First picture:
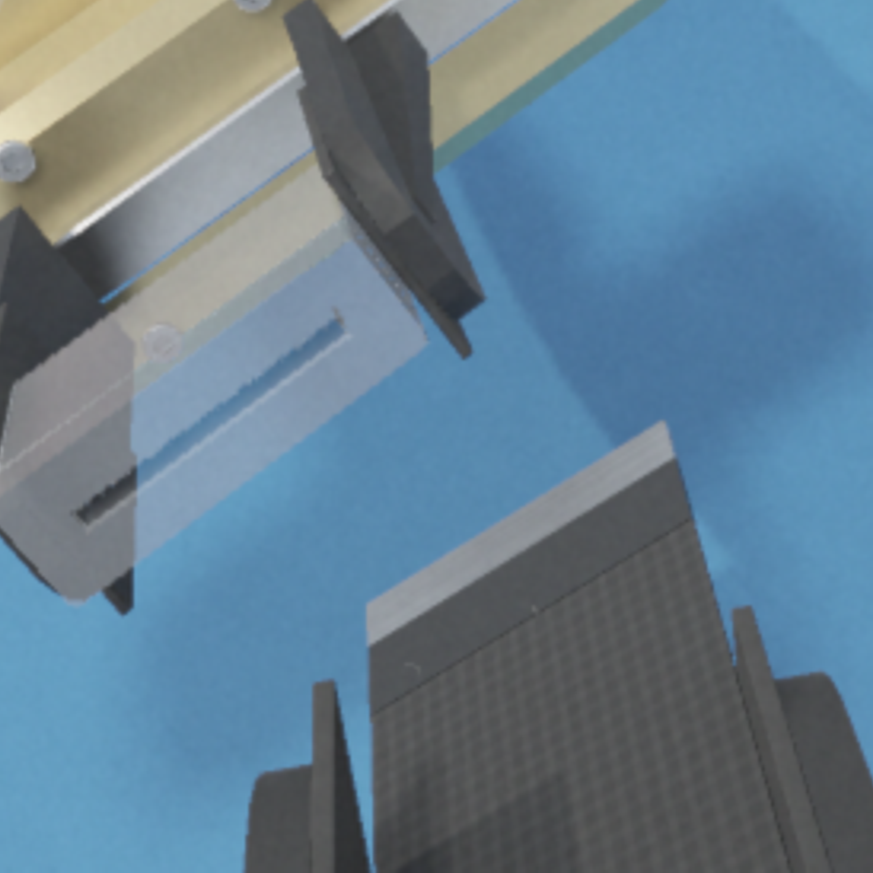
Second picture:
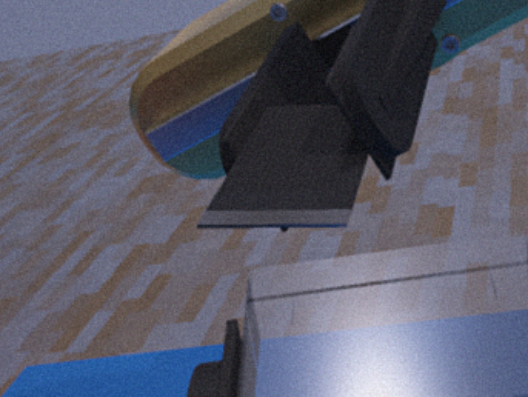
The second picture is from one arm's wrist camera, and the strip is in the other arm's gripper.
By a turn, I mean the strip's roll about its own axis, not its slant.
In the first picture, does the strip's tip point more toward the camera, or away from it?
Away
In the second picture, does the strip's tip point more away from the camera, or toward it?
Toward
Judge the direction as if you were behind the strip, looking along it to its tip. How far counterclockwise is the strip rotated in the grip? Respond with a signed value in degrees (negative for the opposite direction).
27
